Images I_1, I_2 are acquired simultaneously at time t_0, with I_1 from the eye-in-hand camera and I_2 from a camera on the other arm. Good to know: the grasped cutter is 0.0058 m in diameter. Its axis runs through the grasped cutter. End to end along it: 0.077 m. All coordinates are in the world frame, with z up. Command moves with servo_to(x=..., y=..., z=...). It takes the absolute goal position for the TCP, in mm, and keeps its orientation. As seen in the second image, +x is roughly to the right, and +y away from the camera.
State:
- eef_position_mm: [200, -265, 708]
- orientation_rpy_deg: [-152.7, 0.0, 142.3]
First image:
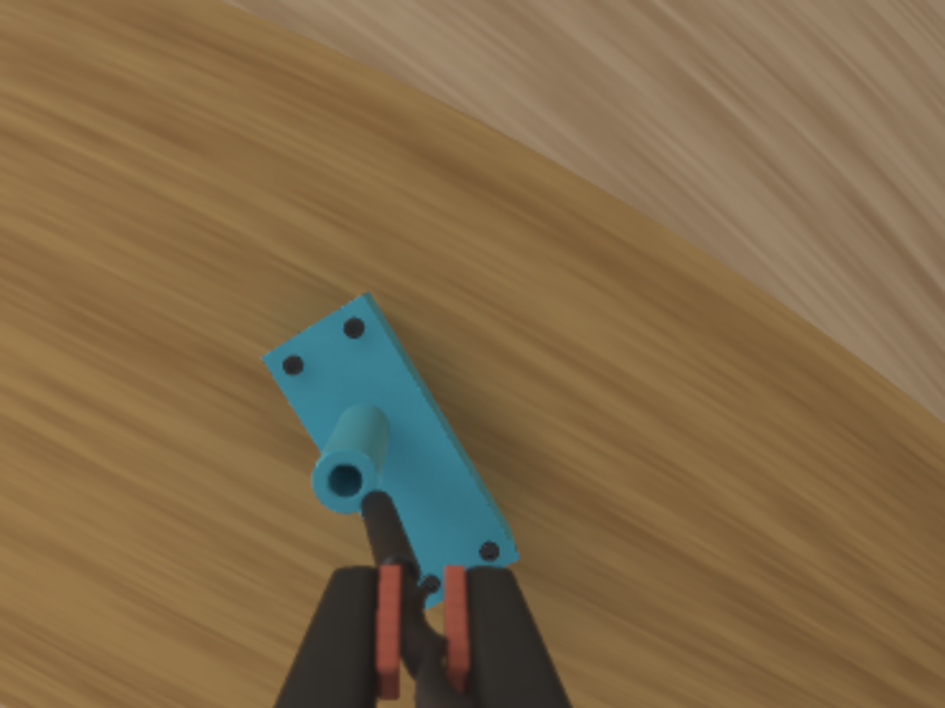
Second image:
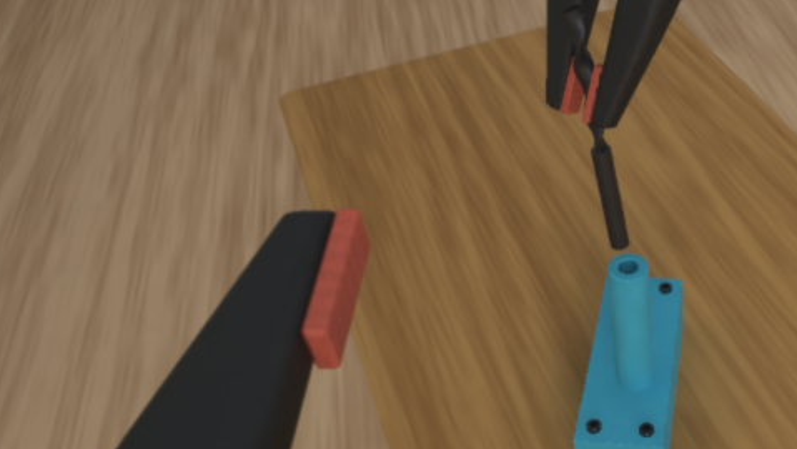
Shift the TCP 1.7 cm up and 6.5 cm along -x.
servo_to(x=135, y=-265, z=725)
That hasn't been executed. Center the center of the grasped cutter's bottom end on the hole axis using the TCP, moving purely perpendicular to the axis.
servo_to(x=202, y=-271, z=708)
